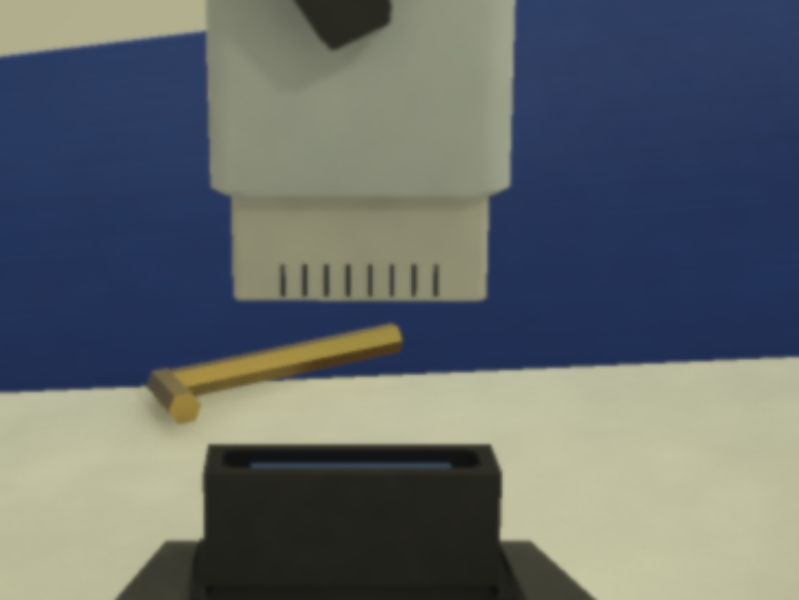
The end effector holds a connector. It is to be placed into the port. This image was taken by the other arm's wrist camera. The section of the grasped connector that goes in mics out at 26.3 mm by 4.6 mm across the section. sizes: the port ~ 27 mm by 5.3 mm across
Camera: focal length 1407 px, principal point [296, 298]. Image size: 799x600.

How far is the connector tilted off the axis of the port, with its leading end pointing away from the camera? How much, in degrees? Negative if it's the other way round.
2
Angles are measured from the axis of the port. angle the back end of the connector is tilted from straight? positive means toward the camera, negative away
+2°
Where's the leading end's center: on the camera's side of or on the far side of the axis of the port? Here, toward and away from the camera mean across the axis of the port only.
Far side
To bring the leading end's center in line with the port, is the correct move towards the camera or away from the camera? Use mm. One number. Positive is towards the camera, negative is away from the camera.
4
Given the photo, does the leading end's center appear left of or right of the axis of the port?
Right
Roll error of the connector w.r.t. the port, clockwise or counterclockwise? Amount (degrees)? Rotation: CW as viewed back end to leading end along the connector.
Clockwise, 3°
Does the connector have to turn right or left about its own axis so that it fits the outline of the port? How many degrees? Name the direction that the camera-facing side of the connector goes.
Right, 3°
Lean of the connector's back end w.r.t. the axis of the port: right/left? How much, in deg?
Left, 1°
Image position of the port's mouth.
[351, 458]
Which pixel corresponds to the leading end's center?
[359, 295]
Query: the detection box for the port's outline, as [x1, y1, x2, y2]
[221, 449, 482, 467]
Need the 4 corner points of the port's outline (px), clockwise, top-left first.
[223, 449], [476, 449], [482, 467], [221, 467]
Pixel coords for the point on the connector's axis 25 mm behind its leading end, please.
[359, 55]
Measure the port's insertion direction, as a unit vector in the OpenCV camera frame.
[0.00, 0.97, 0.24]
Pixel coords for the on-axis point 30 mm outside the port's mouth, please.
[353, 175]
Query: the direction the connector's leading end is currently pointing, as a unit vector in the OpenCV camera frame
[0.01, 0.96, 0.27]
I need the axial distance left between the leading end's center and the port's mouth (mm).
17 mm
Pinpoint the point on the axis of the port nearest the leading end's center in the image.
[352, 304]
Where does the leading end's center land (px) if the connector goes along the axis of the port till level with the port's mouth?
[357, 445]
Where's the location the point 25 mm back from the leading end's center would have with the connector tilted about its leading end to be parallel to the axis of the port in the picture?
[362, 54]
